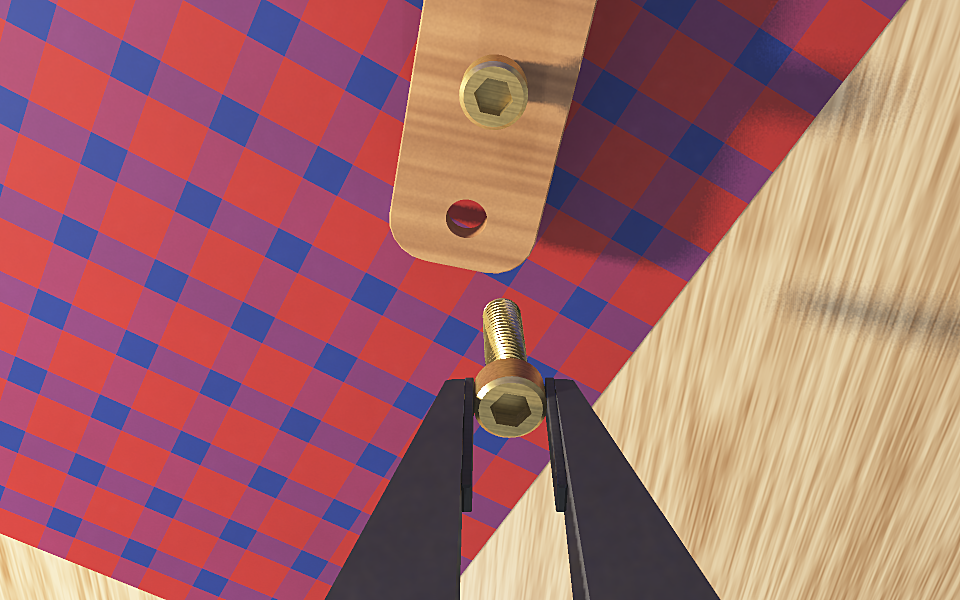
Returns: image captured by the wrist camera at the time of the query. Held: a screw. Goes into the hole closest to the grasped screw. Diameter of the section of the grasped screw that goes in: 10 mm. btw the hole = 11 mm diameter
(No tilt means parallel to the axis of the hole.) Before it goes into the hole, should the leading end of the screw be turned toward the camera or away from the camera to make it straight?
toward

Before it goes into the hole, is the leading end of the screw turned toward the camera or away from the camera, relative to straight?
away

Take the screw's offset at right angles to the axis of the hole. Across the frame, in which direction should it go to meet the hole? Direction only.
left

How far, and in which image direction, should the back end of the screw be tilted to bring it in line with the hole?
4° to the left

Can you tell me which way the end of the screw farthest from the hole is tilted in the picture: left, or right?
Right

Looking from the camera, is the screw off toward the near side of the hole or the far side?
Far side

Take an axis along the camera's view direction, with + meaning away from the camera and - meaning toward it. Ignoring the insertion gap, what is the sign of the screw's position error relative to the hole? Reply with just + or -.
+

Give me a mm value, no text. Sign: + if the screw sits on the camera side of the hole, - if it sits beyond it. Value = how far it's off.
-18
